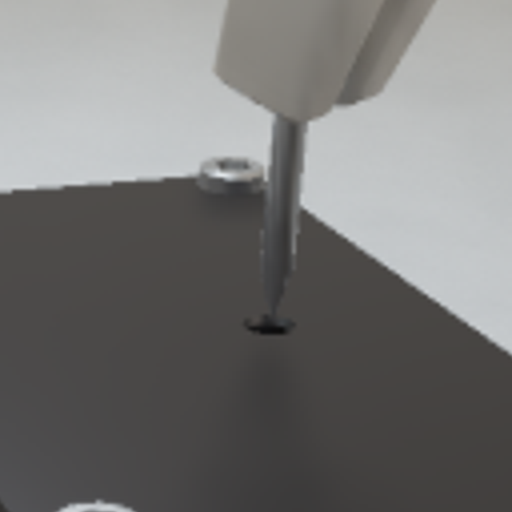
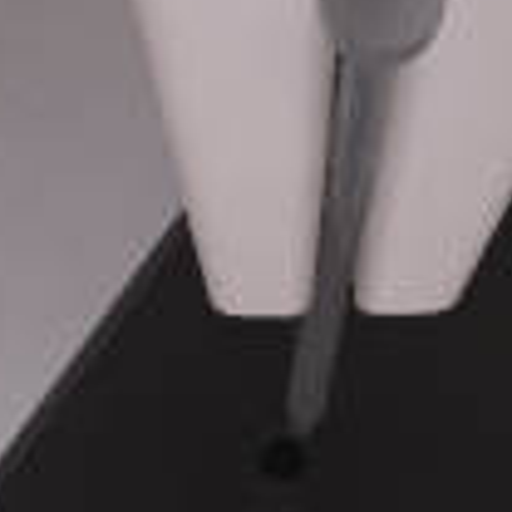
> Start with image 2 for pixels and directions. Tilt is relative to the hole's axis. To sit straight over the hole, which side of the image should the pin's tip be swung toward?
Left
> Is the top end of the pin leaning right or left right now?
Left
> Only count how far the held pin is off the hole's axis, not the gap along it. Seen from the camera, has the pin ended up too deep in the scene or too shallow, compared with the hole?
Too deep
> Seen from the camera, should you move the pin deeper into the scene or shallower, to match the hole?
Shallower
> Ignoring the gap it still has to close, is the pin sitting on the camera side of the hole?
No
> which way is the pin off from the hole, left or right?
right
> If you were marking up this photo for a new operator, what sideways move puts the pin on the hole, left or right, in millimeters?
Left, 0.7 mm
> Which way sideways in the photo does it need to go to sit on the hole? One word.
left
